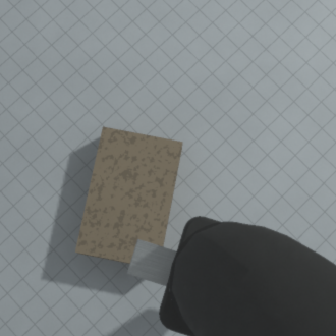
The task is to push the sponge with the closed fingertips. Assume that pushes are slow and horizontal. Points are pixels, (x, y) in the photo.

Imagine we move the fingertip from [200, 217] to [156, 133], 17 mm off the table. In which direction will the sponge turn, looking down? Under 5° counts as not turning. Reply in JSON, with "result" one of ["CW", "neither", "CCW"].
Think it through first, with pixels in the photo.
In the photo, it goes mostly up.
The center of mass is at [130, 198].
The push's line passes right of the center of mass.
Pushing up, right of the center of mass, turns it counterclockwise.
Answer: {"result": "CCW"}
